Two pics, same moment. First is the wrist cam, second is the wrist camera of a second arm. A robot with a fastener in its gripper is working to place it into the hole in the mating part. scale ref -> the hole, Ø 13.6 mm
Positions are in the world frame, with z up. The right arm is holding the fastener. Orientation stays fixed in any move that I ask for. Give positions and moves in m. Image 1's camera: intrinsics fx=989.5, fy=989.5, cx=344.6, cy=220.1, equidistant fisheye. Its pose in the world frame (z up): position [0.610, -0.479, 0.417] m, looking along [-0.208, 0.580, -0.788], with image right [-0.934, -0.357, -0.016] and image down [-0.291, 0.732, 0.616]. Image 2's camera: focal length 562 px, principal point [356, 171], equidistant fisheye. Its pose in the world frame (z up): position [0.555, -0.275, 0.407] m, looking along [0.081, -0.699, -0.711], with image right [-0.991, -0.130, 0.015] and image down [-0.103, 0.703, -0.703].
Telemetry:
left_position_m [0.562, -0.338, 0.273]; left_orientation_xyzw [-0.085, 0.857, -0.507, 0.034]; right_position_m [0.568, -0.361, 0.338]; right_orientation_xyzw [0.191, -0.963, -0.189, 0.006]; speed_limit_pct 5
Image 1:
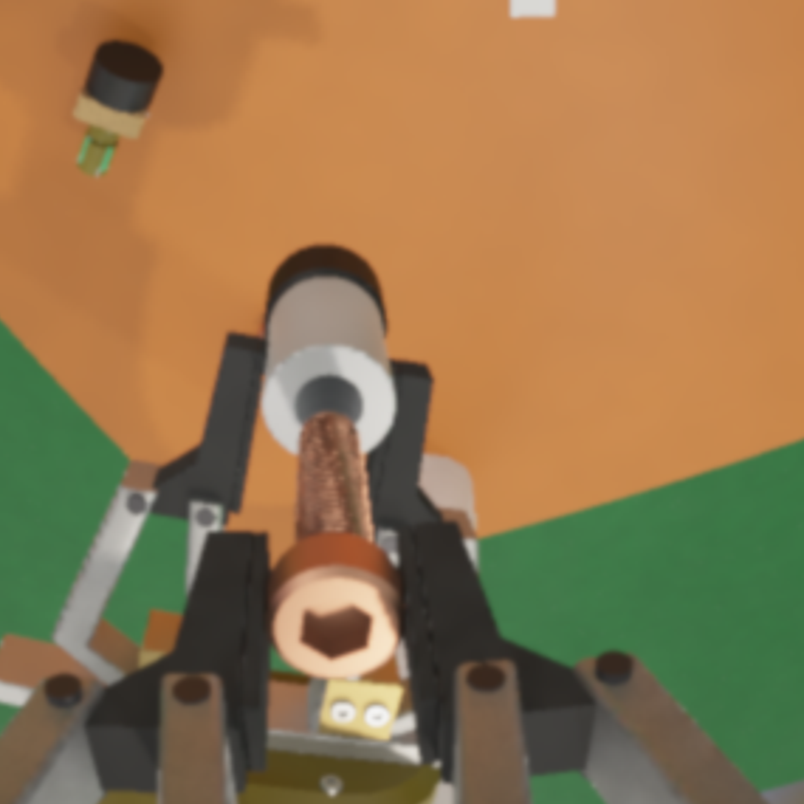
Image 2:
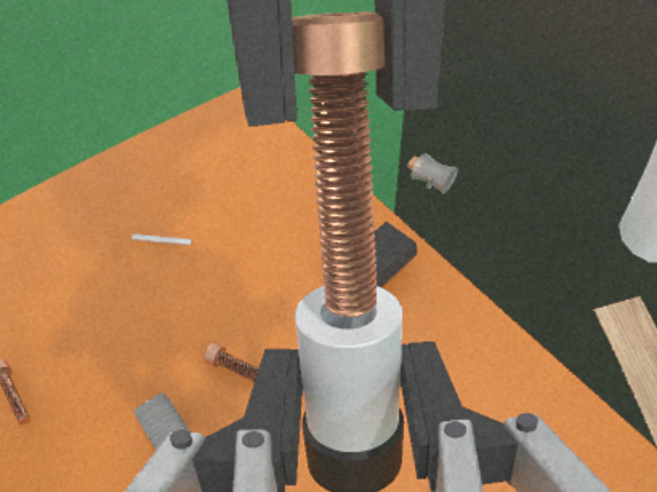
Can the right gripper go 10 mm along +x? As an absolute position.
[0.578, -0.361, 0.338]
